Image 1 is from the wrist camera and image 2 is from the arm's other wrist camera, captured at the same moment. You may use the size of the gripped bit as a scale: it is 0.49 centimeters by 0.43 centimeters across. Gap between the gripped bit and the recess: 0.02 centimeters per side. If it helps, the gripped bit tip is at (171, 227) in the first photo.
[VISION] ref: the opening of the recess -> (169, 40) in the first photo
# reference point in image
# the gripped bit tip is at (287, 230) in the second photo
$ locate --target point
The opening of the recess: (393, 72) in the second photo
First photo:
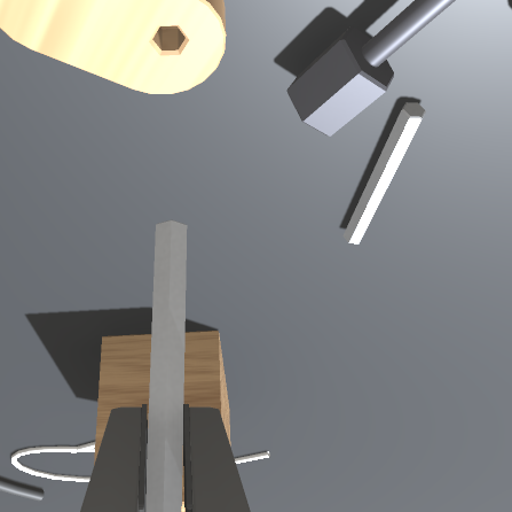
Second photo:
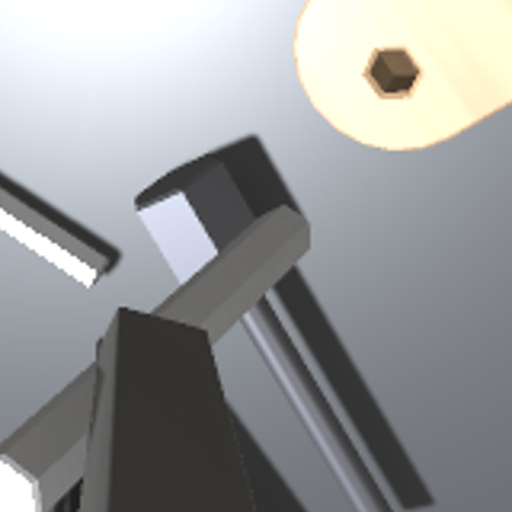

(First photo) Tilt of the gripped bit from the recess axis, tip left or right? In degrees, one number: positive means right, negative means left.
1
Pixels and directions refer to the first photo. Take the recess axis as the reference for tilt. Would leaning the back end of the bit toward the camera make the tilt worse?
No
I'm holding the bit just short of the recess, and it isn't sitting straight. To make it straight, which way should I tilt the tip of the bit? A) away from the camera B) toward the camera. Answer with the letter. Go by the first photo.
A
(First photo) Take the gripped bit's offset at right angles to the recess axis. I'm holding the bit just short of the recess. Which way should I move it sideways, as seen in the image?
Left.
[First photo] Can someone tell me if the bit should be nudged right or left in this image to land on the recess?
It should be nudged left.
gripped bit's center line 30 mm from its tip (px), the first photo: (165, 443)
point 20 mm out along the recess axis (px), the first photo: (167, 131)
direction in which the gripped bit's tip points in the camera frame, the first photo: [0.03, -0.93, 0.37]
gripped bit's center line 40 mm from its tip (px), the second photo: (21, 478)
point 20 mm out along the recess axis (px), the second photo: (345, 145)
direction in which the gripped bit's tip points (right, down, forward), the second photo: [0.48, -0.34, 0.81]
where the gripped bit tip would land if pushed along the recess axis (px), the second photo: (388, 77)
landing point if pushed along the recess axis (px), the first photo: (173, 42)
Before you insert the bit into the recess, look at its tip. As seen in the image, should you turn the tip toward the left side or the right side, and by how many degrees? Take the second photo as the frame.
The left side, 6 degrees
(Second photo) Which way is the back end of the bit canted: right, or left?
It's canted left.
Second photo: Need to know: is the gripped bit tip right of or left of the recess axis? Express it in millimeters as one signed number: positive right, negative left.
0
